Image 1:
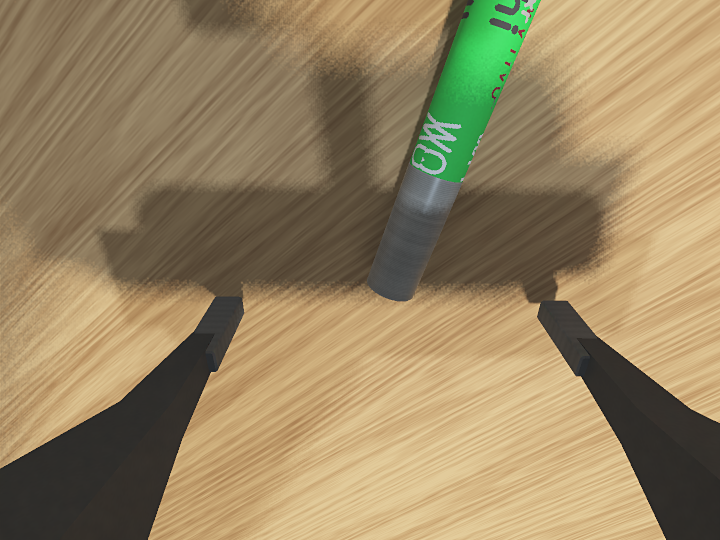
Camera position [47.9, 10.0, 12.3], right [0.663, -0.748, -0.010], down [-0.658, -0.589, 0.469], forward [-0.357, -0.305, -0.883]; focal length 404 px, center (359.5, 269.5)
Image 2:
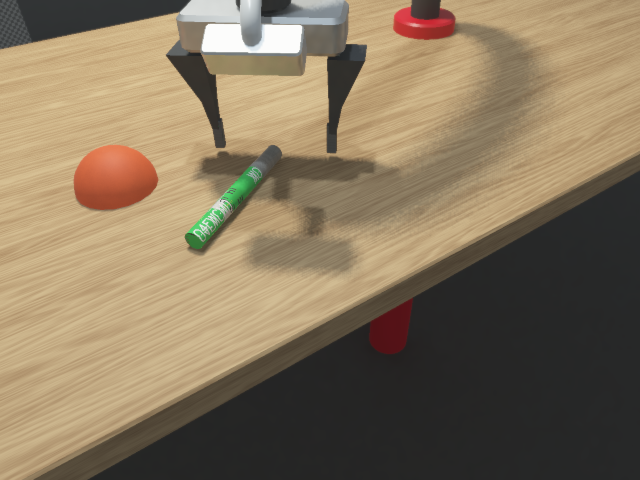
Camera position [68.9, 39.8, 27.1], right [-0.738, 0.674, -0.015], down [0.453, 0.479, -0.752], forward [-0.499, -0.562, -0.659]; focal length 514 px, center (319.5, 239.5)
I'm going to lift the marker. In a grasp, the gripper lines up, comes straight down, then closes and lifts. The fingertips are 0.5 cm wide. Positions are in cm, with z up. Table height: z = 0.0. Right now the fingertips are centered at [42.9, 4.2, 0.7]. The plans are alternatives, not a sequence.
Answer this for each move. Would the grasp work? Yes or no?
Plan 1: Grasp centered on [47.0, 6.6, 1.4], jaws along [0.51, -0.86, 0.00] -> No
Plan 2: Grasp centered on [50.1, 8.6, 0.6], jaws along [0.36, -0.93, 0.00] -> Yes
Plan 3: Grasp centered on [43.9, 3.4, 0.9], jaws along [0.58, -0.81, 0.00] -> No
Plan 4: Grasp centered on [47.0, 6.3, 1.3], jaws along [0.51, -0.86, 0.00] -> No
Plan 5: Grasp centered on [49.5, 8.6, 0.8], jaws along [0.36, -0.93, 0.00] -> Yes
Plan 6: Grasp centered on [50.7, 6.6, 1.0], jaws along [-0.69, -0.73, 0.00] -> No
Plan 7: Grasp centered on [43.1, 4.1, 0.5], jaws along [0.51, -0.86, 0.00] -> No
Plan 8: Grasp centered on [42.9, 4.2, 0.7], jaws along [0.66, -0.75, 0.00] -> No
